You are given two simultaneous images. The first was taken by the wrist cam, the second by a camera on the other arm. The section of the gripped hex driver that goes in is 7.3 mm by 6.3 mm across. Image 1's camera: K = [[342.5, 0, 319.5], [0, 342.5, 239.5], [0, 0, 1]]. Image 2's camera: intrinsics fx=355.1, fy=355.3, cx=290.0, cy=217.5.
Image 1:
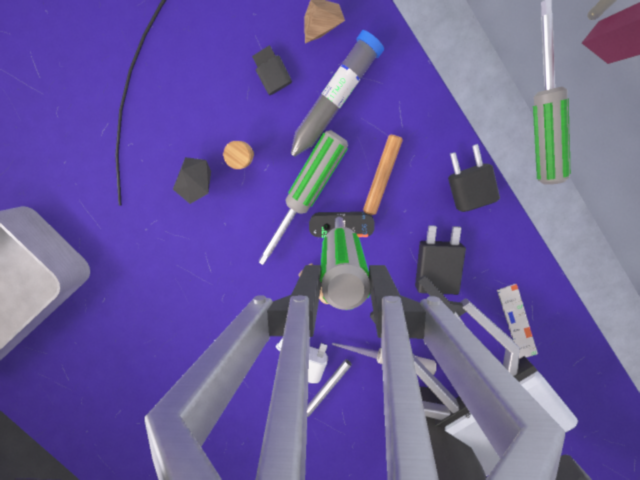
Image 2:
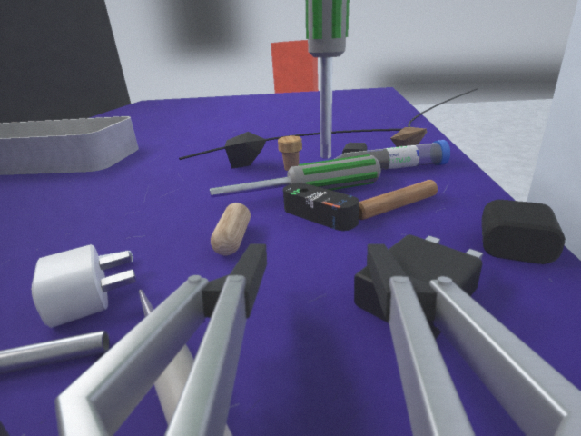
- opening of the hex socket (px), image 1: x=326, y=227
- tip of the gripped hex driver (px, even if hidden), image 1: x=339, y=220
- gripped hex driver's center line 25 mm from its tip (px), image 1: x=339, y=227
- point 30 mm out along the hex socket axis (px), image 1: x=325, y=235
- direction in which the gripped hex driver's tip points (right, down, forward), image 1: [0.03, -0.28, 0.96]
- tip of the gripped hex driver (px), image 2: x=325, y=157
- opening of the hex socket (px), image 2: x=303, y=190
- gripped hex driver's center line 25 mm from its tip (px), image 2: x=326, y=120
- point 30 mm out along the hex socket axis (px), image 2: x=301, y=149
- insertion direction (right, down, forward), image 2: [0.07, 0.89, 0.45]
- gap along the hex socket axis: 23 mm
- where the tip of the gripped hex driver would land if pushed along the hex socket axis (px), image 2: x=326, y=188
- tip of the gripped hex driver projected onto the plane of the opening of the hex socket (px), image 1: x=339, y=214
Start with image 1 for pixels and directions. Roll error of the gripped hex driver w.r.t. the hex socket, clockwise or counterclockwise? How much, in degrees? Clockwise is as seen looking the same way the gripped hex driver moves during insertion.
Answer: Hard to tell from this view: probably between 24.0° clockwise and 6.0° counterclockwise. I'd look again from closer, or from another side.
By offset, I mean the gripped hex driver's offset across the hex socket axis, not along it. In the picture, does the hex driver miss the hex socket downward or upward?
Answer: It misses upward in the picture.
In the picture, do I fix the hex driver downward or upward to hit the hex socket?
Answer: Fix it downward in the picture.
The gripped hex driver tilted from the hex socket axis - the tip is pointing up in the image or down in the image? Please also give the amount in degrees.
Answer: 0.1° down
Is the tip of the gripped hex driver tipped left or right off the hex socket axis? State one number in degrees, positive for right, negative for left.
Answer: -2.1
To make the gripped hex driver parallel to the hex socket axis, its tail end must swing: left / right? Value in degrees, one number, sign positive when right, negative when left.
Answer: -2.1
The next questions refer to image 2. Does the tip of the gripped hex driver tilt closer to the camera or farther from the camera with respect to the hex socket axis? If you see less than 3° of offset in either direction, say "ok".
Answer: ok
